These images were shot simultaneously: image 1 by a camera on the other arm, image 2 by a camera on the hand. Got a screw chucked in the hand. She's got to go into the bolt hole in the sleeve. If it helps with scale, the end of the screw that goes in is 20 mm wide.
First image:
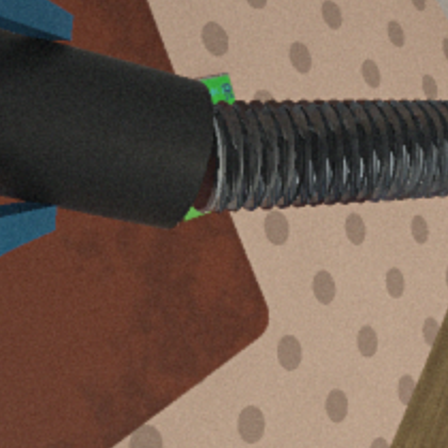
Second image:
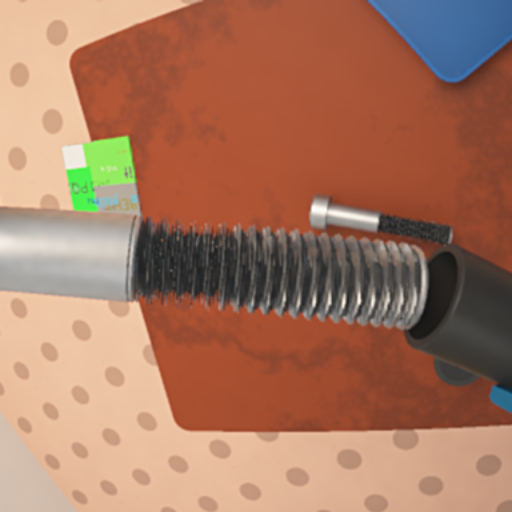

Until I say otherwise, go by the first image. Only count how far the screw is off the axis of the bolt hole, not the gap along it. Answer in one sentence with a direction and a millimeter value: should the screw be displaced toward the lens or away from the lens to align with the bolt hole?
It should be displaced 3 mm toward the lens.
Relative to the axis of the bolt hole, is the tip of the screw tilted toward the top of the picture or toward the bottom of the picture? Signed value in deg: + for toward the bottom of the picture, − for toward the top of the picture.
+15
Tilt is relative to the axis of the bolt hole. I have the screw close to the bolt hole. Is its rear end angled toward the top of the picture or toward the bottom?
Top
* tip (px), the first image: (196, 157)
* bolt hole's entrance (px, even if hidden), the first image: (182, 155)
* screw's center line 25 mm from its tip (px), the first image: (323, 152)
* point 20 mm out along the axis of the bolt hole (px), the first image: (285, 180)
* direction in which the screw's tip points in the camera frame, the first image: [-0.87, 0.07, -0.49]
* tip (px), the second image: (412, 287)
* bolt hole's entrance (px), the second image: (431, 295)
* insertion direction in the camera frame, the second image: [0.94, 0.34, 0.00]
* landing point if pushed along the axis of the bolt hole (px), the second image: (425, 293)
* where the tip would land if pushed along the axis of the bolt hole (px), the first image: (176, 153)
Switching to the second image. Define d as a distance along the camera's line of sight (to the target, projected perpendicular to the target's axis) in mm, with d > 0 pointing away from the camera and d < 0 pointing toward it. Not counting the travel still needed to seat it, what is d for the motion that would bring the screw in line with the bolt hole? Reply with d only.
-3
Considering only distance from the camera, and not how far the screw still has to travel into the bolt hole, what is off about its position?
It is too far from the camera
